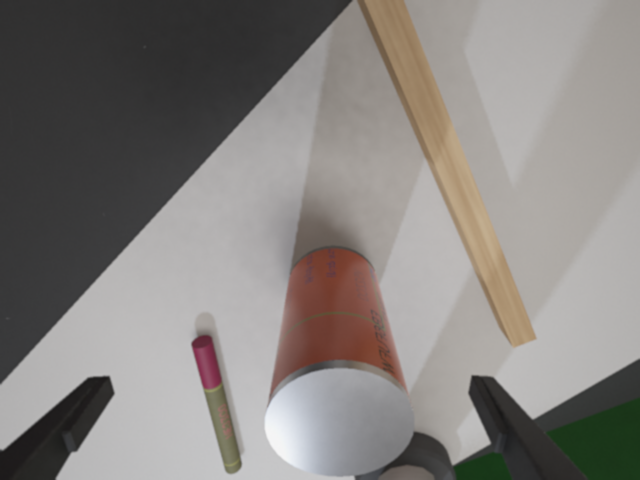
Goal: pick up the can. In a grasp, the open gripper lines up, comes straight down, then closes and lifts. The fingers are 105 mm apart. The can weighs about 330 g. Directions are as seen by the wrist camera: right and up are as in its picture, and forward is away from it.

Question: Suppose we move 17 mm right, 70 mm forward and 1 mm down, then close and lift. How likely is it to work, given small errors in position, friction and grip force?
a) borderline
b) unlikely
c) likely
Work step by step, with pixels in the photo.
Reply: Open fingertips: (227, 331) and (446, 330)
Their height above the table: 93 mm
Way in: clear.
The fingers overlap it by 29 mm from their tips.
They meet a corner or a slope.
That's too steep for friction to hold.
Answer: b
